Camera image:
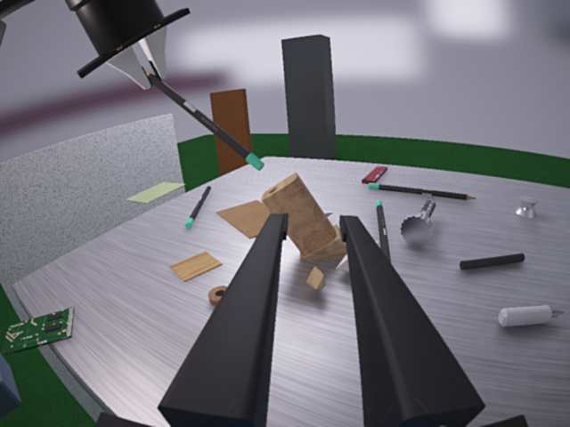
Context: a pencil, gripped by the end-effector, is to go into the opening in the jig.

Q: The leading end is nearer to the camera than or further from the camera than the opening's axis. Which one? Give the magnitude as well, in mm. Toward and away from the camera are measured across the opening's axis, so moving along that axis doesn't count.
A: Hard to tell from this view: probably between 10 mm nearer and 6 mm further. I'd look again from closer, or from another side.
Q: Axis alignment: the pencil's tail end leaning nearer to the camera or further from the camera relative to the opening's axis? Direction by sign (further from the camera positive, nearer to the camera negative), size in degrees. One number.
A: 16
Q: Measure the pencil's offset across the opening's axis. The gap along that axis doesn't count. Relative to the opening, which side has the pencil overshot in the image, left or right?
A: Right
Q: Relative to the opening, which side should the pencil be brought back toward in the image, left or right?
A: Left
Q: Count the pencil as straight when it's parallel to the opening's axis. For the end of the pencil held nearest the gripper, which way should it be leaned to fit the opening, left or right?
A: right
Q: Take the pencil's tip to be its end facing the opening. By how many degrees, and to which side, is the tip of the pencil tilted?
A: 14° to the right
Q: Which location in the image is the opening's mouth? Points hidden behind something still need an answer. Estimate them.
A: (272, 190)
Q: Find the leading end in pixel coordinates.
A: (262, 167)
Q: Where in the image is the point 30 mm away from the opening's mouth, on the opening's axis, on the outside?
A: (250, 159)
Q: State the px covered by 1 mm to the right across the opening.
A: 1.3
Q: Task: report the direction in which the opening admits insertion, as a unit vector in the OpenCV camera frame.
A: [0.56, 0.77, 0.31]
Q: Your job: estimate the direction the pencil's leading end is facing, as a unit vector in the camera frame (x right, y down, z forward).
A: [0.76, 0.64, 0.03]
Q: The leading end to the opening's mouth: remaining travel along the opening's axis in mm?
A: 19 mm
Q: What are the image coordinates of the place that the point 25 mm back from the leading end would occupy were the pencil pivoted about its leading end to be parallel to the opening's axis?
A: (243, 142)
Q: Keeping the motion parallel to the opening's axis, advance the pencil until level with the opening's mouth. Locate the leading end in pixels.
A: (276, 187)
